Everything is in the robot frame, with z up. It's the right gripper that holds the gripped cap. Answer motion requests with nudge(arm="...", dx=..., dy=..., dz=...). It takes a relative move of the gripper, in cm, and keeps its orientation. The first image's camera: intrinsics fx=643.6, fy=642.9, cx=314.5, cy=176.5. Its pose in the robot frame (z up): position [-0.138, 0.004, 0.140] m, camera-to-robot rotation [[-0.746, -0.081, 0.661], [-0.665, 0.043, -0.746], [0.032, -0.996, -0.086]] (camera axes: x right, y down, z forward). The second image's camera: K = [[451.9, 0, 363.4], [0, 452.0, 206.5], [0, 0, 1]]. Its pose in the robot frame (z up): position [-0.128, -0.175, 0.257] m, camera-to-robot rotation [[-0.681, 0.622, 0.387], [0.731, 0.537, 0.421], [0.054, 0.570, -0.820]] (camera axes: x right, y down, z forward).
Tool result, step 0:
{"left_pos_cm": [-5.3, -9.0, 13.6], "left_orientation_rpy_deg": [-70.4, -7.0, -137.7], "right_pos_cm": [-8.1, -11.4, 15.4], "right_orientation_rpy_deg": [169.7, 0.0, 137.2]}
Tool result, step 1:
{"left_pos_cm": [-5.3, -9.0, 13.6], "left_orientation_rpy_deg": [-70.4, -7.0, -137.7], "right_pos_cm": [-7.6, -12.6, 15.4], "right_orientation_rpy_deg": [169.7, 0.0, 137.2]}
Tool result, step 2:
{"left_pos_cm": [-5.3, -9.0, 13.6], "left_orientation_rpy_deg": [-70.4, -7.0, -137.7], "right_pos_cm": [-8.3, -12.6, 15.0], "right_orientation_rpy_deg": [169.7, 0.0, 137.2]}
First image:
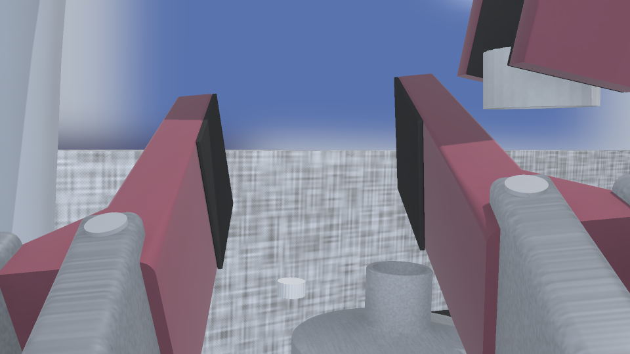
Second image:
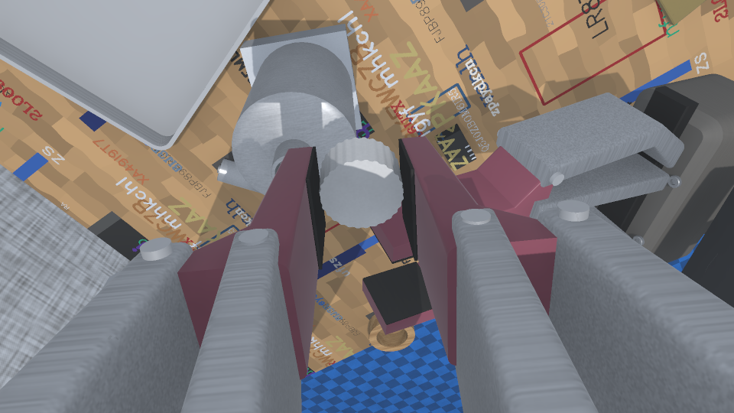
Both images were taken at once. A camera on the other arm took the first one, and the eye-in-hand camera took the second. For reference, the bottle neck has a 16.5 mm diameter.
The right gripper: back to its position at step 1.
nudge(arm="right", dx=0.7, dy=0.0, dz=0.4)

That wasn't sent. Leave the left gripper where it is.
nudge(arm="left", dx=0.0, dy=0.0, dz=0.0)

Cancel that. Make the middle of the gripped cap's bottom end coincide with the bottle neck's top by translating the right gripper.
nudge(arm="right", dx=3.4, dy=-0.2, dz=-4.0)
